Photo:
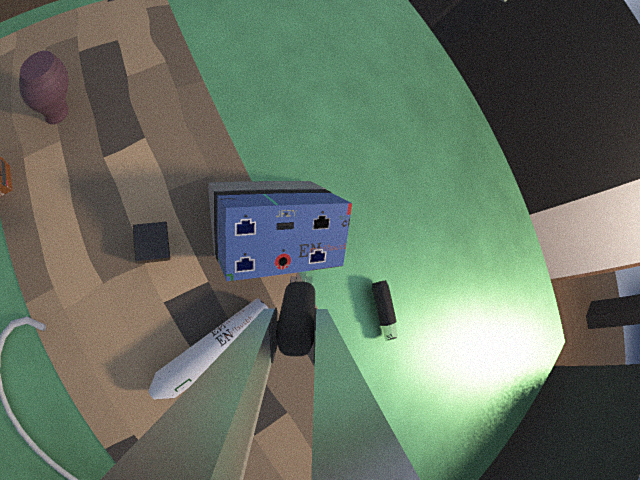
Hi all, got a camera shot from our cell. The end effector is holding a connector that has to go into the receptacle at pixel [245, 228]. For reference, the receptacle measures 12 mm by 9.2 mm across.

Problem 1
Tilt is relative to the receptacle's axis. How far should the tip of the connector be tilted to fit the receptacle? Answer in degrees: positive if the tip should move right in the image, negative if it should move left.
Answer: -27°
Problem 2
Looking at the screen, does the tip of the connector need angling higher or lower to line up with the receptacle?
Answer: Higher
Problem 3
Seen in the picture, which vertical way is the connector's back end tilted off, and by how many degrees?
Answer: Up, 7°
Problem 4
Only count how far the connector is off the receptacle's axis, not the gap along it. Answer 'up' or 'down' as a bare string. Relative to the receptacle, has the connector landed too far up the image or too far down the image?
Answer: down
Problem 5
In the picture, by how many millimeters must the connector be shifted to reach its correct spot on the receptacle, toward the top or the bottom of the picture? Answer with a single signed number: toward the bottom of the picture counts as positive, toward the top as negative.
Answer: -15.8 mm
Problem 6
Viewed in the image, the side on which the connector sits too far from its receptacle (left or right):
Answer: Right
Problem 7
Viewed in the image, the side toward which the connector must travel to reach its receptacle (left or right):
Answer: Left
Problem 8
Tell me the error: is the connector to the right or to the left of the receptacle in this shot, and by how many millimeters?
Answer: To the right, 16.6 millimeters
